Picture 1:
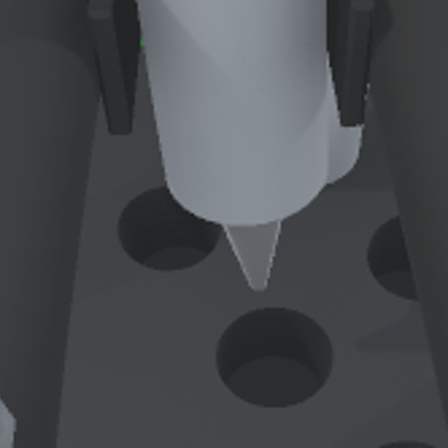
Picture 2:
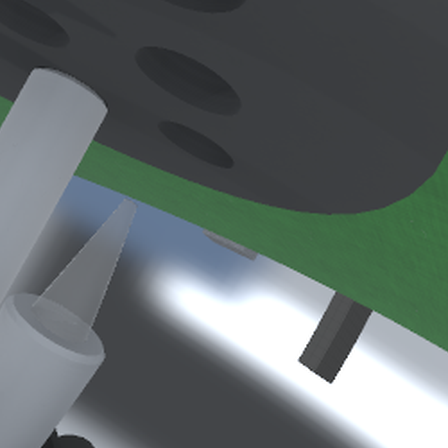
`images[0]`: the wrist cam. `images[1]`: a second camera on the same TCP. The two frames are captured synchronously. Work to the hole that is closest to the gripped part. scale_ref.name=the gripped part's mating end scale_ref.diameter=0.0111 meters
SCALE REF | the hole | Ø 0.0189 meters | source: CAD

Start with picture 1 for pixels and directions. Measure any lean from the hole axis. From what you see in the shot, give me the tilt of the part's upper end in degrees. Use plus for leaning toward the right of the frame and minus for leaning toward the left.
-3°
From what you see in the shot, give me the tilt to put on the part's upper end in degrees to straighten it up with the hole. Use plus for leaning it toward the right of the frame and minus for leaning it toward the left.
3°
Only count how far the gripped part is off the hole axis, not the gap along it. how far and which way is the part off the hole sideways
2.5 mm left
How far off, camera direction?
3.3 mm too far from the camera.
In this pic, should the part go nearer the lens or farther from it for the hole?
Nearer
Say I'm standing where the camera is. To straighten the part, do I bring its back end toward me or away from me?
Toward
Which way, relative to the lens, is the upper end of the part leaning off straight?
Away from the lens
